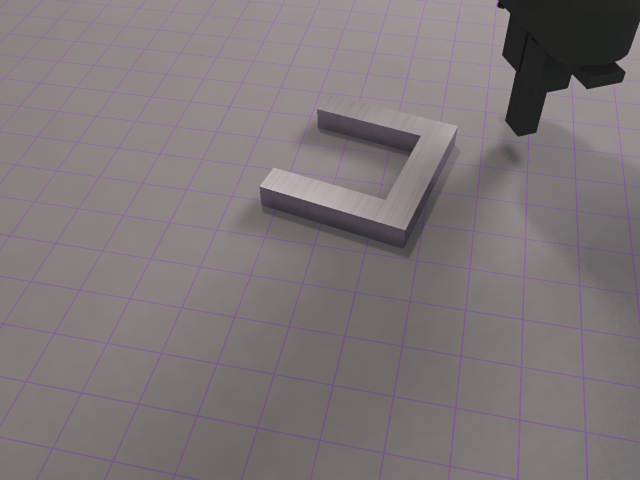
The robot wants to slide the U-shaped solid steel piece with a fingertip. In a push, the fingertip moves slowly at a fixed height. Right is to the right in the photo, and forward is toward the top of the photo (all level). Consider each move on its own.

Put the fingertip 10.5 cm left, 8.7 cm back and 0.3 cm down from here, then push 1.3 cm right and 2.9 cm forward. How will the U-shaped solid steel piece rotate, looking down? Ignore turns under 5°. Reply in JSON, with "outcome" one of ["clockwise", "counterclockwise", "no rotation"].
{"outcome": "no rotation"}

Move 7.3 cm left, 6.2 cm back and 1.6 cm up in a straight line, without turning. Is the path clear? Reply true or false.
true

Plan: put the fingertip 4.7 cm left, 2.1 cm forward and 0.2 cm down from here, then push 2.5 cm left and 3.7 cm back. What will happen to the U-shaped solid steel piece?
It slides along with almost no turn.

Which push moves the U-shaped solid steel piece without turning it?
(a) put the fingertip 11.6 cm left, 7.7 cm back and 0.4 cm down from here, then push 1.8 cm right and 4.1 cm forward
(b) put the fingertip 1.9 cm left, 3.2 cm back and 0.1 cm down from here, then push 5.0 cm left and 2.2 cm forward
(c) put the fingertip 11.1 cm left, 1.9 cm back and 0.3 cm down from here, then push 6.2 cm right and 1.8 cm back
(c)

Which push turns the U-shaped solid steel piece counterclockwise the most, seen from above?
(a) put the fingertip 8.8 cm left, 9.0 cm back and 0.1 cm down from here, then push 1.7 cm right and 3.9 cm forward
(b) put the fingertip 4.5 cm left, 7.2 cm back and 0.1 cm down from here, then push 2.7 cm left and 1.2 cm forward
(a)

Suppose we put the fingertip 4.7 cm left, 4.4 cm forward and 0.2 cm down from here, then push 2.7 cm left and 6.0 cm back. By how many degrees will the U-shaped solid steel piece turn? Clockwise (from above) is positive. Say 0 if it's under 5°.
0

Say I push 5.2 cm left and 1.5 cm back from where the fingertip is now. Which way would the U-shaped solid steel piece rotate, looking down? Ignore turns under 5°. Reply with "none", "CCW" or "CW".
CCW

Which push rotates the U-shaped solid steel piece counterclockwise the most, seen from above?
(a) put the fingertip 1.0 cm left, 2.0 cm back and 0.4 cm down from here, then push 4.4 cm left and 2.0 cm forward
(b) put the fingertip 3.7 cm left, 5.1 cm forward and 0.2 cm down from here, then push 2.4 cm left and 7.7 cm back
(a)

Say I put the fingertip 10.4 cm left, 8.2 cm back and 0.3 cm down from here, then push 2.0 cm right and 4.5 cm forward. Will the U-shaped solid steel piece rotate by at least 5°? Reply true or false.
false

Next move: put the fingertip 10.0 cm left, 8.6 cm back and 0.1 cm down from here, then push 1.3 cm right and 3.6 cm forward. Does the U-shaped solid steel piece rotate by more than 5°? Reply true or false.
false

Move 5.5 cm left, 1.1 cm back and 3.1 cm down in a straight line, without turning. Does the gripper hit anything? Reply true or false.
true
